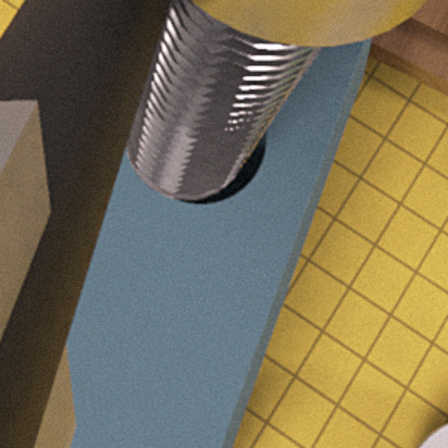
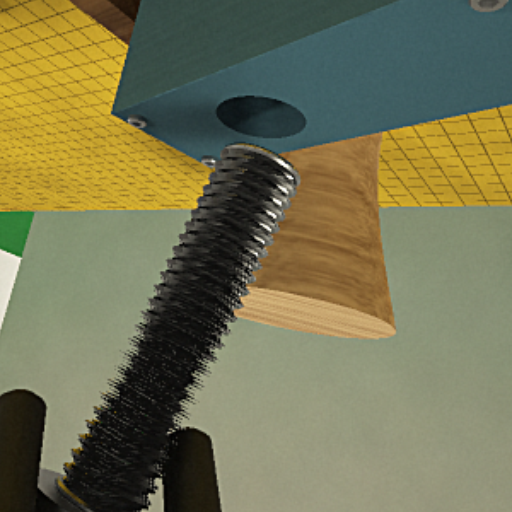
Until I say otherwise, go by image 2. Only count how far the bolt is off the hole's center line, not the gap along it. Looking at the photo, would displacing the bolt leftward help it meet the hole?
Yes
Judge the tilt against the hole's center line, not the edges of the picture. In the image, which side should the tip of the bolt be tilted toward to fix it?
Left
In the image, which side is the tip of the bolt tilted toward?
Right
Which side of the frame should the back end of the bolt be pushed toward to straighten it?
Right
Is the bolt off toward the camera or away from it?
toward
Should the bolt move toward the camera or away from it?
away
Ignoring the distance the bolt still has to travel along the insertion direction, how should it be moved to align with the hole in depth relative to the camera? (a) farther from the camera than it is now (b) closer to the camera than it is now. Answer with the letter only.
a
